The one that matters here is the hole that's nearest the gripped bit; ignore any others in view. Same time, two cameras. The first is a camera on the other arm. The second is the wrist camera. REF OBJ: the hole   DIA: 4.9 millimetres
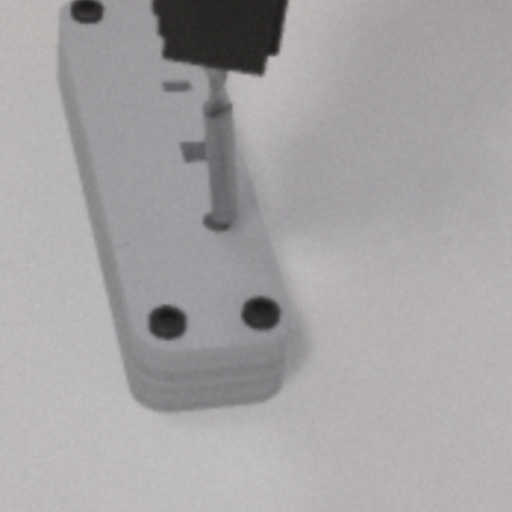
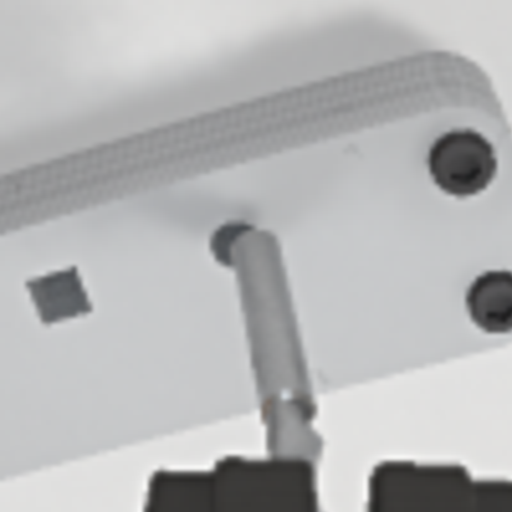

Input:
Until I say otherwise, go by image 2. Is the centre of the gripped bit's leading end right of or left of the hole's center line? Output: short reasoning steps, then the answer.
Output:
Leading end at (255, 247), hole at (236, 245)
Gap along the axis ≈ 3.1 mm
Pushed straight in, it lands at (254, 232)
Its miss has a component of 18.8 px right
Scale that way ≈ 10.67 px/mm
Offset = 18.8 / 10.67 = 1.8 mm
So: Right
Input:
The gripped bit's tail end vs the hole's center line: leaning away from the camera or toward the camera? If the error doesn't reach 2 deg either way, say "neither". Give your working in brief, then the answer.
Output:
If it were straight, the gripped bit would be seen about 27° from end-on
It's seen about 34° from end-on
Its tail end leans 34 - 27 = 7° away from the camera, so its leading end points toward the camera
So: Away
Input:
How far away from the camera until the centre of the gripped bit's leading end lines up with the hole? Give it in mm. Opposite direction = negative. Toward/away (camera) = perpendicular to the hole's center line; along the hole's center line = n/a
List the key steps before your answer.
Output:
Image 2: leading end at (255, 247), hole at (236, 245)
Image 1: leading end at (225, 215), hole at (217, 221)
Let g be the gap along the axis, d the offset away from image 2's camera, and s the offset to the right in image 2
s ≈ 1.8 mm
In image 2 it looks 0.3 mm out along the axis: 0.45 g + 0.89 d - 0.01 s = 0.3
In image 1 it looks 1.1 mm out along the axis: 0.73 g - 0.02 d - 0.68 s = 1.1
Solving: g = 3.1 mm, d = -1.2 mm
So: 1.2
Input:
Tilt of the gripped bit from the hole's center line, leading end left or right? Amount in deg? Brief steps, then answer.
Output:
Leading end at (255, 247)
20 mm back along its center line: (282, 380)
If it were straight, that would be at (262, 356)
The difference has a component of 19.3 px right
At about 12.11 px/mm, that's 19.3 / 12.11 = 1.6 mm
Its tail end leans asin(1.6 / 20) = 5° that way, so its leading end points left
So: Left, 5 deg
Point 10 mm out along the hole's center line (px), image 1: (221, 176)
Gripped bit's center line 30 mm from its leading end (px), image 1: (215, 79)
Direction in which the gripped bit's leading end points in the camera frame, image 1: [0.03, 0.59, 0.81]
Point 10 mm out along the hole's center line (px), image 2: (238, 295)
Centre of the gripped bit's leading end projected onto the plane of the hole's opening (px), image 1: (224, 229)
